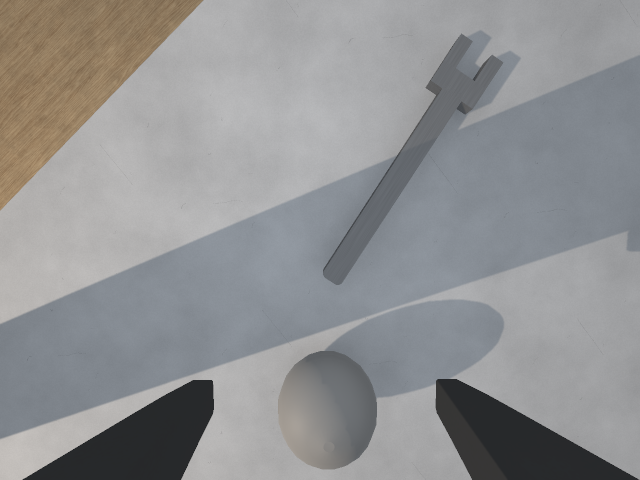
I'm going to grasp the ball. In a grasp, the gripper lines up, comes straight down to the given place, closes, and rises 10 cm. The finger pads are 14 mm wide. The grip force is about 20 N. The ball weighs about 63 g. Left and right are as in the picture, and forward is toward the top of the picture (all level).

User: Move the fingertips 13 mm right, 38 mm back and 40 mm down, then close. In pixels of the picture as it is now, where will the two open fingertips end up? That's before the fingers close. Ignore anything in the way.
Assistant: [267, 412] and [425, 411]

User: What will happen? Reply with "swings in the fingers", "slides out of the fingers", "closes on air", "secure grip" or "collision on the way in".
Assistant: secure grip

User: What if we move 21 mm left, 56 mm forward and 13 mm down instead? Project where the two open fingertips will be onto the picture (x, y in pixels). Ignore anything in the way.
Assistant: [174, 254] and [378, 253]

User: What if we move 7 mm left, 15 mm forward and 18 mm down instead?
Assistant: [214, 338] and [405, 338]
